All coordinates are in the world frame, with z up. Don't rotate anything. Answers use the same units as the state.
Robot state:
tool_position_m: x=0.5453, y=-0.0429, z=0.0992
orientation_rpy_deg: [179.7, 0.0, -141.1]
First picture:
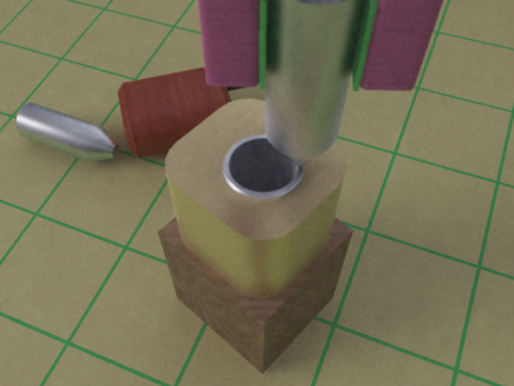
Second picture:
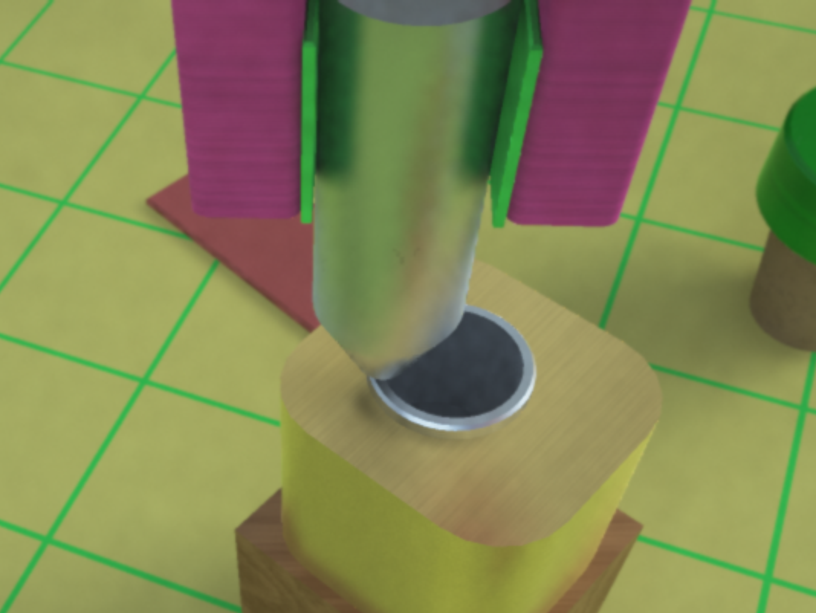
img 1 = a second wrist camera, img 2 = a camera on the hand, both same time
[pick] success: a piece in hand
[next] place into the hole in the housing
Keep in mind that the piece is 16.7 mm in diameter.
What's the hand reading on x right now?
0.5453 m

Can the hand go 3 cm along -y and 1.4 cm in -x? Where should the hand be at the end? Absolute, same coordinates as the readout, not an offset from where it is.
x=0.5313, y=-0.0729, z=0.0992
